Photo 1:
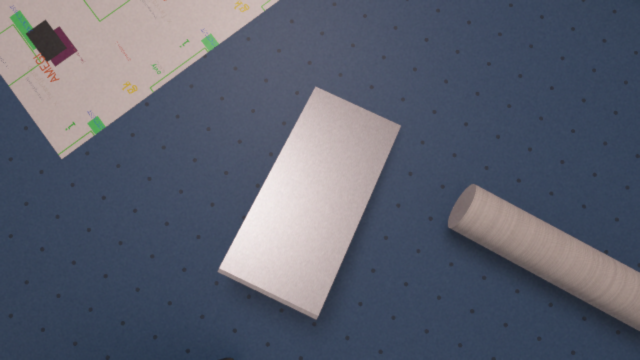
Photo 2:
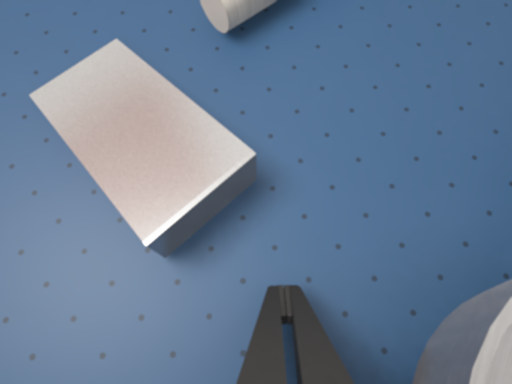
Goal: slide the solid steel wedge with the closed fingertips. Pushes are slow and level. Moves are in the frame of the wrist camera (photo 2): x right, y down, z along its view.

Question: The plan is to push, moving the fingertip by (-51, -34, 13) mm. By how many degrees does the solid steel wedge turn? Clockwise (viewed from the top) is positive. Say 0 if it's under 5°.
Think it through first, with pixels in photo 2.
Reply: The push goes from (283, 289) to (166, 203).
In photo 2, it goes mostly left.
The center of mass is at (151, 148).
The push's line passes below the center of mass.
Pushing left, below the center of mass, turns it clockwise.
Answer: 10

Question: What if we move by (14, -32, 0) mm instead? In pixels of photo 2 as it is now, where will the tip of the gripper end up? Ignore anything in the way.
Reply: (318, 210)

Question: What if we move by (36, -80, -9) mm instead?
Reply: (381, 83)

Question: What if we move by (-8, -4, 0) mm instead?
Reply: (262, 278)
